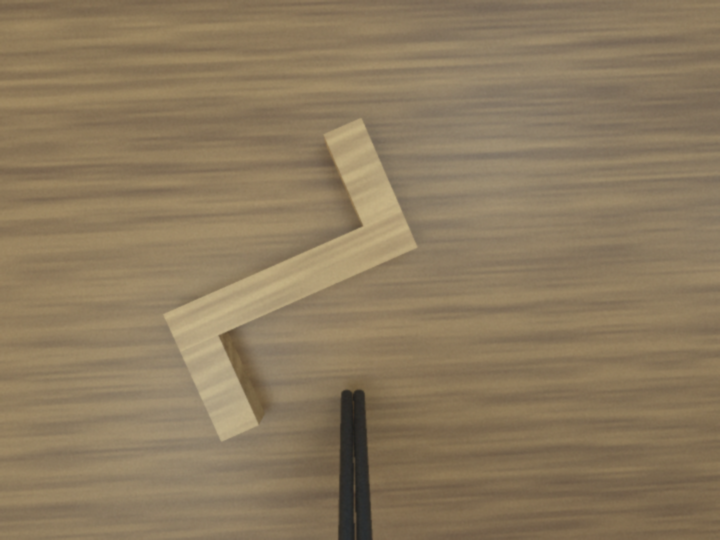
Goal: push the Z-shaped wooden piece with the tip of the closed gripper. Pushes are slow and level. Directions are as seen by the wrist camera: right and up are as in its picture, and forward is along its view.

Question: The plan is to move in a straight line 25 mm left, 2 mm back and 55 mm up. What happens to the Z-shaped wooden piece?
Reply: It slides along with almost no turn.

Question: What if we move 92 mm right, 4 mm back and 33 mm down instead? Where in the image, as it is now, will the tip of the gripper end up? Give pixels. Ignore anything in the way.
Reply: (611, 505)
